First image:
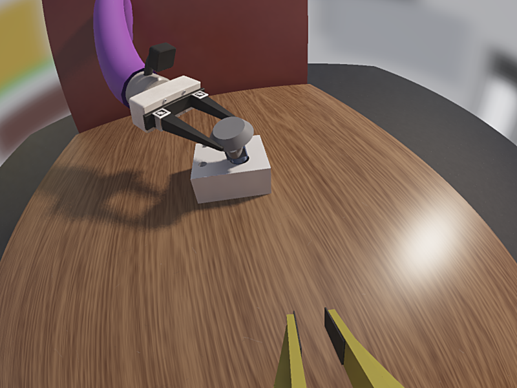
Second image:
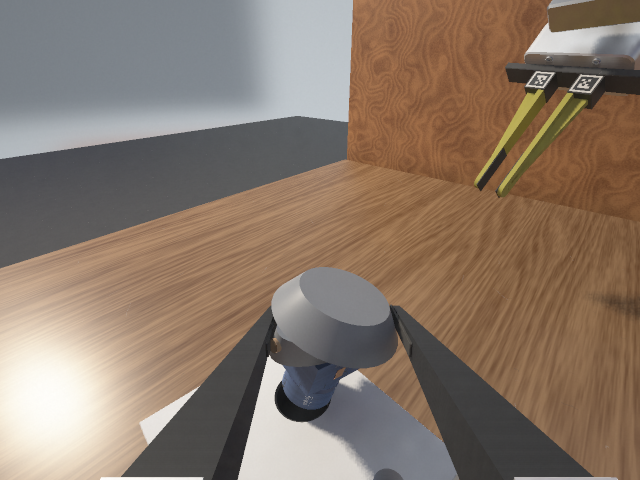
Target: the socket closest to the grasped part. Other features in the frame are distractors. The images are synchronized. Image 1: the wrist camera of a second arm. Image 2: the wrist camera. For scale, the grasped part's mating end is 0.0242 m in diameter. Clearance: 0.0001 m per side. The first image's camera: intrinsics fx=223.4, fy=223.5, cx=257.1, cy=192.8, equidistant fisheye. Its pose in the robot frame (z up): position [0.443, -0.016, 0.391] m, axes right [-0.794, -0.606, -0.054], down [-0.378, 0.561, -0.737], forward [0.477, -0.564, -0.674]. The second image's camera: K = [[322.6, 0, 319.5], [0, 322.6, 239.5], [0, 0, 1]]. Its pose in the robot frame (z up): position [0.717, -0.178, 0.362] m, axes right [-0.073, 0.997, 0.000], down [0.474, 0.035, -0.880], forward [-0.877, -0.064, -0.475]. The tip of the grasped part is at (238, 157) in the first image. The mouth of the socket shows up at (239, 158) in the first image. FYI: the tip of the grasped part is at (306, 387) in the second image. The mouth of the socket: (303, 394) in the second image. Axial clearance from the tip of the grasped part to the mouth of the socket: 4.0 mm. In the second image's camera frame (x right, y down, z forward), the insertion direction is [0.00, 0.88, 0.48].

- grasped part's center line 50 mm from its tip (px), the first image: (229, 129)
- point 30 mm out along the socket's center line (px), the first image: (237, 139)
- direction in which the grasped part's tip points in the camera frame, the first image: [0.16, 0.50, 0.85]
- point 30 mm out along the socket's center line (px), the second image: (301, 348)
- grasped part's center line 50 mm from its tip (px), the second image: (341, 300)
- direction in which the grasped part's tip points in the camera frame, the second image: [-0.30, 0.87, 0.39]
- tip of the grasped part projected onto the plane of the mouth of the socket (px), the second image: (307, 392)
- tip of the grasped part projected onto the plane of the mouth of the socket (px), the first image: (239, 159)

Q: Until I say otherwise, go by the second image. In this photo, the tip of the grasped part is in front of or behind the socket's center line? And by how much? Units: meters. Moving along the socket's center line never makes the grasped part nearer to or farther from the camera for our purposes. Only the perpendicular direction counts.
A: behind, 0.0009 m

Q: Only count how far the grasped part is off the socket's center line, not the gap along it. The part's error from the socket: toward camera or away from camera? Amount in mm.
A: Away from camera, 0.9 mm.

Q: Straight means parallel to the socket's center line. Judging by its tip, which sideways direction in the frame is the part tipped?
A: Left

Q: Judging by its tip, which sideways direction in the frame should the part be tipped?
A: Right

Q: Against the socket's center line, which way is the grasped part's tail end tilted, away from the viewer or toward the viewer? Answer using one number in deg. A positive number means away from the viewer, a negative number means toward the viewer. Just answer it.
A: 3

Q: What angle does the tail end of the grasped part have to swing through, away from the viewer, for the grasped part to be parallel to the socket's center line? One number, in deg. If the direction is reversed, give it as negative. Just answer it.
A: -3

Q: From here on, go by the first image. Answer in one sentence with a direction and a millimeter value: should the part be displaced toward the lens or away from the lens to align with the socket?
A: It should be displaced 2.1 mm away from the lens.

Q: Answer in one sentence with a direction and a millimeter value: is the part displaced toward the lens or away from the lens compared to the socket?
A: It is displaced 2.1 mm toward the lens.

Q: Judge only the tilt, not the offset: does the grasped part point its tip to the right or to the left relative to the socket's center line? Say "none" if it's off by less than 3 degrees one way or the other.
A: right

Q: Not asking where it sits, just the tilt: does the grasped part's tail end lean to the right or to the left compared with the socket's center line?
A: left
